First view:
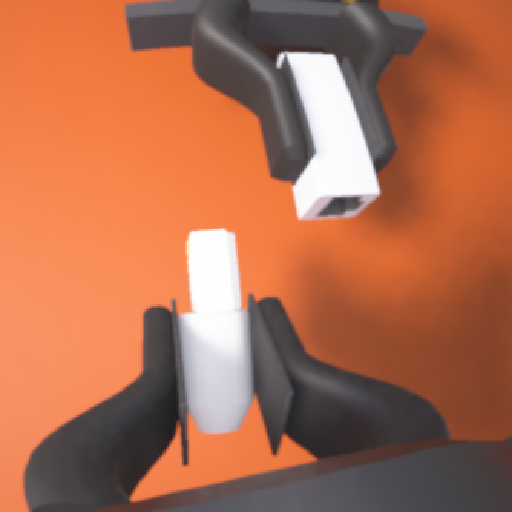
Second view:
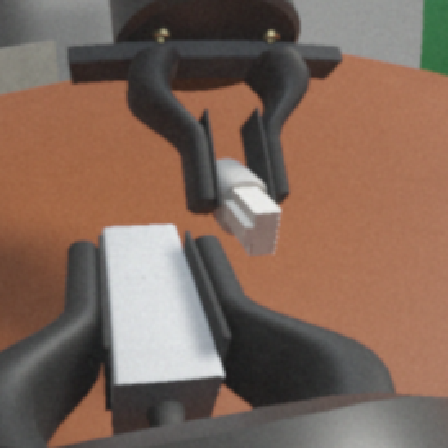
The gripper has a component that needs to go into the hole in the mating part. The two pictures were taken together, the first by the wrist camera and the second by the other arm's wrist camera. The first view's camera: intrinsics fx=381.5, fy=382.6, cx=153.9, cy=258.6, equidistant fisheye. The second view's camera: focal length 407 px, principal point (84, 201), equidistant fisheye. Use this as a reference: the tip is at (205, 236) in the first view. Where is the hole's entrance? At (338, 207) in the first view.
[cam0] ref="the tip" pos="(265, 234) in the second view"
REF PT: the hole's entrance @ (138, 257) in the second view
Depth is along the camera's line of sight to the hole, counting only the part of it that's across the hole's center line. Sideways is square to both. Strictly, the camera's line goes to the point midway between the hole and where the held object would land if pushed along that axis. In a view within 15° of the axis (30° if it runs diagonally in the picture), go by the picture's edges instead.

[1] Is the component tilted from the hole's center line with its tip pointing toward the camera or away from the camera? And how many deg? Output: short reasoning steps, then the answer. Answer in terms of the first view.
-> If it were straight, the component would be seen about 74° from end-on
It's seen about 79° from end-on
Its back end leans 79 - 74 = 5° away from the camera, so its tip points toward the camera
Answer: toward, 5°

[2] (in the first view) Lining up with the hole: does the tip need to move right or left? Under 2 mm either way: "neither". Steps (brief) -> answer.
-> Tip at (205, 236), hole at (338, 207)
Gap along the axis ≈ 4.8 mm
Pushed straight in, it lands at (202, 214)
Its miss has a component of 136.0 px left
Scale that way ≈ 4.67 px/mm
Offset = 136.0 / 4.67 = 29.1 mm
Answer: right

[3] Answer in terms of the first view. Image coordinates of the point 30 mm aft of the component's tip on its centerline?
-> (216, 386)

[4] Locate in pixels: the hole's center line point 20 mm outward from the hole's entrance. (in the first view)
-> (354, 297)

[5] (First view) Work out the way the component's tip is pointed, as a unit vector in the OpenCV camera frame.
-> [-0.07, -0.99, 0.14]

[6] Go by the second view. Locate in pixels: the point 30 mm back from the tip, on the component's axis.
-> (226, 188)

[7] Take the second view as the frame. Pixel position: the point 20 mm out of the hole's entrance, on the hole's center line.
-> (128, 210)

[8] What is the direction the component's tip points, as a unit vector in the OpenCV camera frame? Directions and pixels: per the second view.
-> [0.00, 0.38, -0.92]

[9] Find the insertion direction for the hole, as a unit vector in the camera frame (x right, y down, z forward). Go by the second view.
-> [0.00, 0.47, -0.88]

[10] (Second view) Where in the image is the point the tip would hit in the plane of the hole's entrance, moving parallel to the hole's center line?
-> (273, 245)
